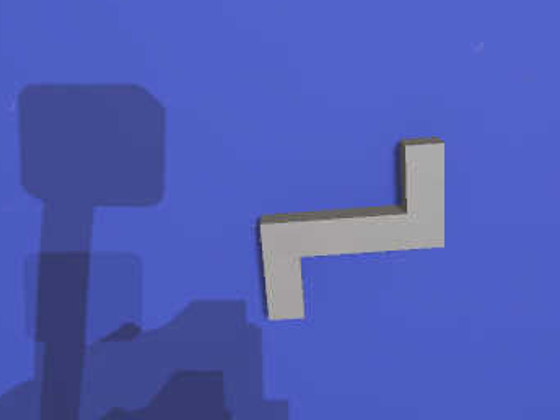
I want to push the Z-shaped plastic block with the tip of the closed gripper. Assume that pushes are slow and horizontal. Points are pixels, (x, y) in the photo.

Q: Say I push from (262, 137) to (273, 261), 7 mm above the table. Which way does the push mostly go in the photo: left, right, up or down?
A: down

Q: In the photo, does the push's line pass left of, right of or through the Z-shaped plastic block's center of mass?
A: Left of it

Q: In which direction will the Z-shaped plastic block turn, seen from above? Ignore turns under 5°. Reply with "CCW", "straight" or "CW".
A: CCW
